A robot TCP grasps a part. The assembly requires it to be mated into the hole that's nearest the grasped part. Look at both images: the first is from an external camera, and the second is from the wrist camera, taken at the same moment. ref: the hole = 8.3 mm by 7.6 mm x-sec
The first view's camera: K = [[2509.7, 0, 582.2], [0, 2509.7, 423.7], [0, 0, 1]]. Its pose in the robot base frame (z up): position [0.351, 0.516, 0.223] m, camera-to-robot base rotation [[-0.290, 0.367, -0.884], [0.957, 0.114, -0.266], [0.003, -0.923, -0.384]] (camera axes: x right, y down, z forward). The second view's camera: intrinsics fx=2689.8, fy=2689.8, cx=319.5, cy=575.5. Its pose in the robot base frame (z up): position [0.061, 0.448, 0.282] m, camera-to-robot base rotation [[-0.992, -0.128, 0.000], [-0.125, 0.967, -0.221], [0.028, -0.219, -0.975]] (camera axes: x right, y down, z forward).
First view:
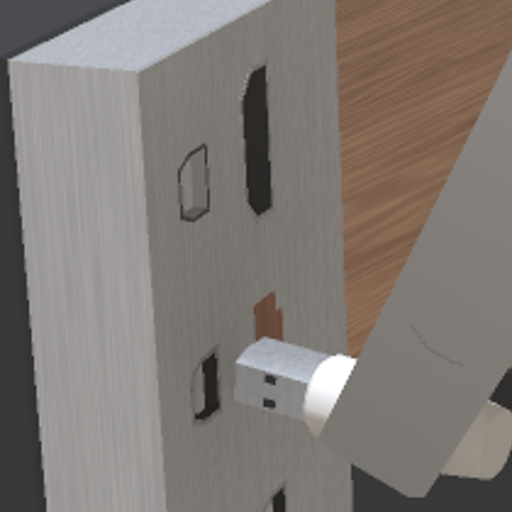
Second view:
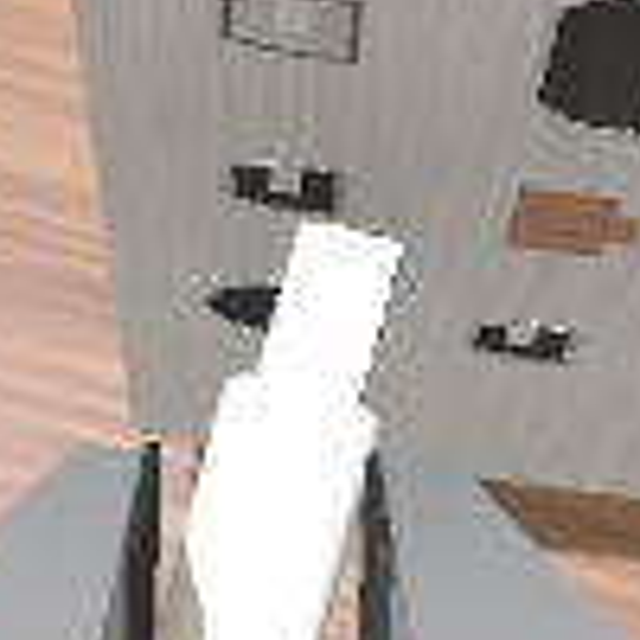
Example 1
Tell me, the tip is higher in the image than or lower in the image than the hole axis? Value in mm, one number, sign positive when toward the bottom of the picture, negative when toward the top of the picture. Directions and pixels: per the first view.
-3.0
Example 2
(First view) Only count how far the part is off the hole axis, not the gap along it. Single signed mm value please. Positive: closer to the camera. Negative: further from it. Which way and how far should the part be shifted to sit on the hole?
4.5
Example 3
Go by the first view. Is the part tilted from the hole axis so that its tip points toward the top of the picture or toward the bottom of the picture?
Up
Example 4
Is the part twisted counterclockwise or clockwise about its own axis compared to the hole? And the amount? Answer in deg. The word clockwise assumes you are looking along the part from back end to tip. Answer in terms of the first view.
0.3° counterclockwise
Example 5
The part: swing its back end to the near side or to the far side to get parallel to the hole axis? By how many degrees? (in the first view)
5.4° to the far side
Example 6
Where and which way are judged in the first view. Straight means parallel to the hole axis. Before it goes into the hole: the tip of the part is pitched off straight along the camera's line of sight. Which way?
Away from the lens
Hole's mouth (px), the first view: (205,389)
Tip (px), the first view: (247,372)
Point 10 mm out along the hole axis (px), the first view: (274,397)
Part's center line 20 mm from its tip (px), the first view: (376,409)
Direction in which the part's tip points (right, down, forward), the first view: [-0.90, -0.25, 0.35]
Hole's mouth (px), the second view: (284,187)
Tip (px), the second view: (351,241)
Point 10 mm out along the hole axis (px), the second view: (266,318)
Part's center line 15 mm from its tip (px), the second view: (294,440)
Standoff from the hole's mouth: 3.8 mm
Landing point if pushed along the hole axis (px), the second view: (357,192)
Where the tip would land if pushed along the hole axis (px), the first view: (221,369)
